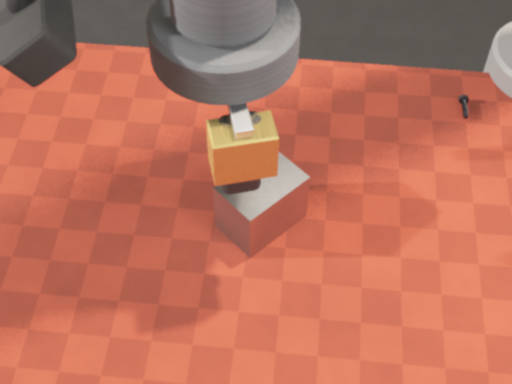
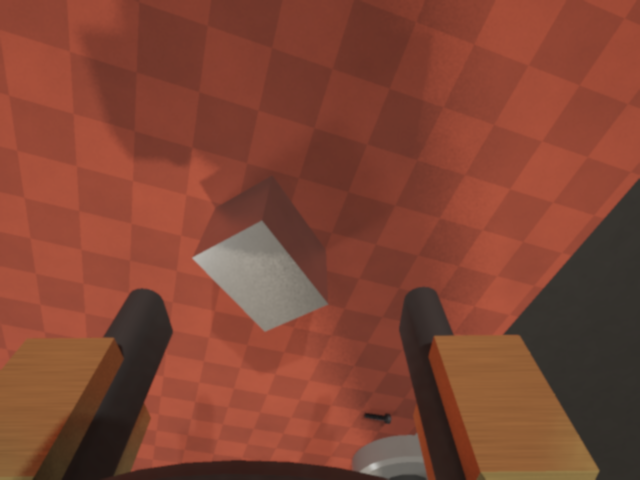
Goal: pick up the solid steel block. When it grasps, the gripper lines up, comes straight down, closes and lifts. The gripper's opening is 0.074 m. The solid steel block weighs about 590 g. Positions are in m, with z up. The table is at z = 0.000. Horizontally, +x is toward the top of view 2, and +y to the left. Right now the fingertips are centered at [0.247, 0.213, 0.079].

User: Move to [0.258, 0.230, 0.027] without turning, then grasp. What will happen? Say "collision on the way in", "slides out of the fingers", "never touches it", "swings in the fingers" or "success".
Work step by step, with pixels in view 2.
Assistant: Open fingertips: [164, 204] and [340, 204]
Their height above the table: 0.027 m
Way in: clear.
The fingers overlap it by 0.015 m from their tips.
They meet a corner or a slope.
That's too steep for friction to hold.
Answer: slides out of the fingers

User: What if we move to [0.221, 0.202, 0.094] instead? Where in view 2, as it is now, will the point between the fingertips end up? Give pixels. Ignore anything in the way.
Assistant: [319, 404]

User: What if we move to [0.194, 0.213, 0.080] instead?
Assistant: [292, 411]

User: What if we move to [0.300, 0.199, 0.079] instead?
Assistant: [332, 158]

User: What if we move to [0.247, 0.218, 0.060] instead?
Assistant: [275, 274]

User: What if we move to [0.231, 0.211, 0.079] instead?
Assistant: [292, 347]

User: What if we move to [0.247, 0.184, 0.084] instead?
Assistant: [376, 322]
